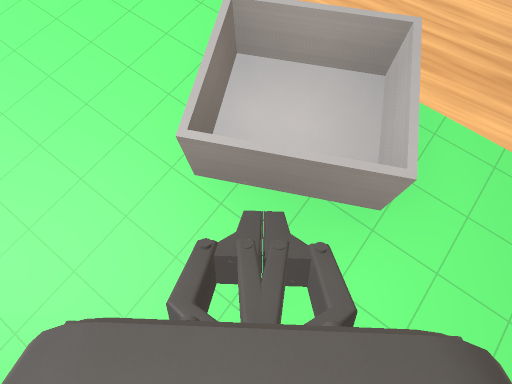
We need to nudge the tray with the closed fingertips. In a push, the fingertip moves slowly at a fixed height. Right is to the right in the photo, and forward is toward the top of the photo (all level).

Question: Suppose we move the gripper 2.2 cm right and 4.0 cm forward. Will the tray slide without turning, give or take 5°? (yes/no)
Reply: no

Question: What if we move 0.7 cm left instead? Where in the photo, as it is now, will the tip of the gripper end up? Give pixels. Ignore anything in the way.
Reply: (248, 224)

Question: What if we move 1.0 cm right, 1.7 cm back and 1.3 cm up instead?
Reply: (289, 257)

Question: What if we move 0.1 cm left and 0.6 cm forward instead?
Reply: (260, 212)

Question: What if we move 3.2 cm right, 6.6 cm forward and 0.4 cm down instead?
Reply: (322, 106)
